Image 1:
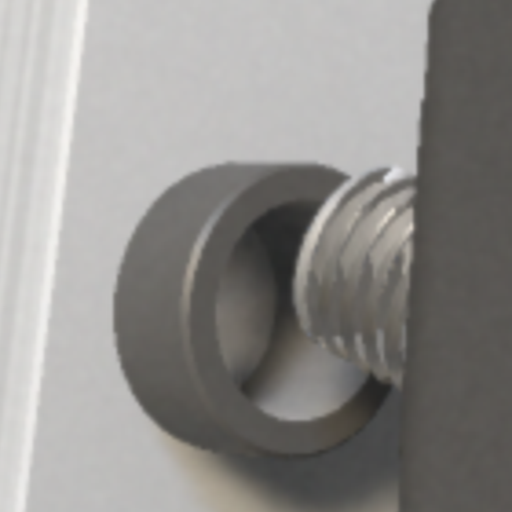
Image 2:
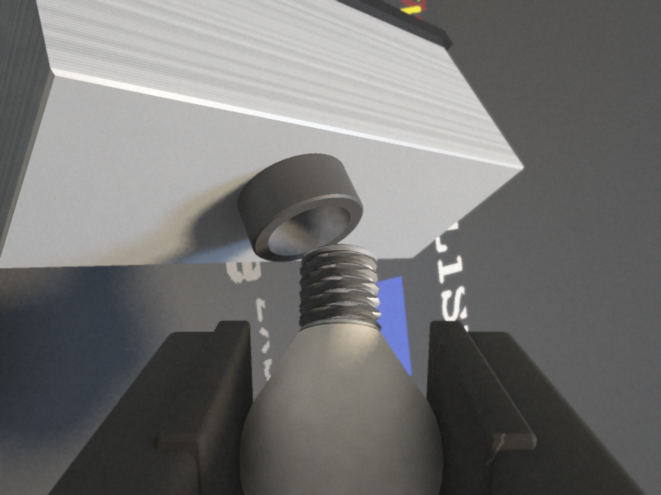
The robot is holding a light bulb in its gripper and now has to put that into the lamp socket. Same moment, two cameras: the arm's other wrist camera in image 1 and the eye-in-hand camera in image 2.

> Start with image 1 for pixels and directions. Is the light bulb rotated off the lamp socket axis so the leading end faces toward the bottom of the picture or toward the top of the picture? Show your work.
Leading end at (359, 255)
10 mm back along its center line: (463, 305)
If it were straight, that would be at (450, 257)
The difference has a component of 47.5 px toward the bottom of the picture
At about 15.17 px/mm, that's 47.5 / 15.17 = 3.1 mm
Its rear end leans asin(3.1 / 10) = 18° that way, so its leading end points toward the top of the picture
Final answer: up

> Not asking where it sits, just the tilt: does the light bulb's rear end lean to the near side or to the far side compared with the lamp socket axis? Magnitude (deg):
far side, 12°
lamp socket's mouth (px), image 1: (304, 308)
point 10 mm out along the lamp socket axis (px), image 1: (391, 313)
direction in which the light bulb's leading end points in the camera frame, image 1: [-0.75, -0.19, 0.64]
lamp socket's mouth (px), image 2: (309, 232)
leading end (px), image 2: (339, 260)
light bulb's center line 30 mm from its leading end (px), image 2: (340, 440)
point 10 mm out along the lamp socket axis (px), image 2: (330, 280)
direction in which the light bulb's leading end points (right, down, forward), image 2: [0.00, -0.89, 0.45]
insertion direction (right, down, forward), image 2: [-0.37, -0.84, 0.40]
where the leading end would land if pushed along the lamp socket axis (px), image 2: (326, 231)
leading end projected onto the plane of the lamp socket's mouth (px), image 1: (307, 254)
